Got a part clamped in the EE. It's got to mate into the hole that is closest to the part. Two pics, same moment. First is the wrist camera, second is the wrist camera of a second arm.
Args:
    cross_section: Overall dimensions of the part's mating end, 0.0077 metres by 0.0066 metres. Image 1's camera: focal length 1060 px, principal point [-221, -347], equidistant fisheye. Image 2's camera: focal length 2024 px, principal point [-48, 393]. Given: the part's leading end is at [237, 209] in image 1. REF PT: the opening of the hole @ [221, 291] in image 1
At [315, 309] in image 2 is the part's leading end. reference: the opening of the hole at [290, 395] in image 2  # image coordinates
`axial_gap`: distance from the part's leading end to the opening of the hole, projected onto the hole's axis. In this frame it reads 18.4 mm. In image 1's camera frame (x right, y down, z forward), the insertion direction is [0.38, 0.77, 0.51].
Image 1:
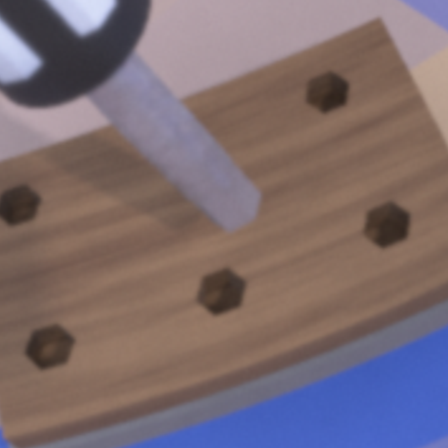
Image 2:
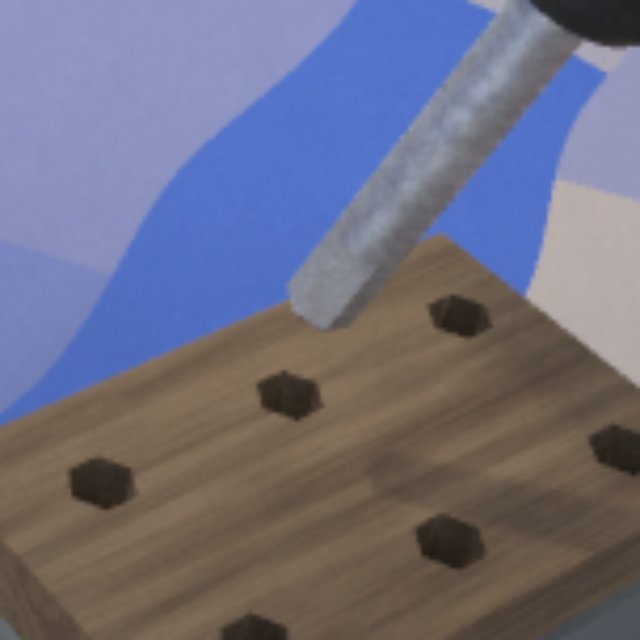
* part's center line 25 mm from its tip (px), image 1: [154, 121]
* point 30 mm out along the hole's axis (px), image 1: [208, 219]
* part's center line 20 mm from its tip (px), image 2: [426, 169]
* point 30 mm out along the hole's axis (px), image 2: [340, 181]
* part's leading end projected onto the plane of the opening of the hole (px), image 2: [284, 435]
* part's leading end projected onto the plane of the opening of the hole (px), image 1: [243, 254]
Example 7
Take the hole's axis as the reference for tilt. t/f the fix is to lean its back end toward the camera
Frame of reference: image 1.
true
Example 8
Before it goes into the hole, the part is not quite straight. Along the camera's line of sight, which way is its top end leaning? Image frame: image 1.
Away from the camera
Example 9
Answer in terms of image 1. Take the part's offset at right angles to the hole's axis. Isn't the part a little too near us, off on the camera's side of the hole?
No
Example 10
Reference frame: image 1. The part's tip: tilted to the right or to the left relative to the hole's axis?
right
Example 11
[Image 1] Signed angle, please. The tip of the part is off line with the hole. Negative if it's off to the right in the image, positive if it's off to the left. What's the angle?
-19°
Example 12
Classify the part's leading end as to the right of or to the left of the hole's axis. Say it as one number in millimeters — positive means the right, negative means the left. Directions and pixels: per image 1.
3.9
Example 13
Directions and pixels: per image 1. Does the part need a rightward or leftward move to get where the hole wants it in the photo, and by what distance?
Leftward, 3.9 mm
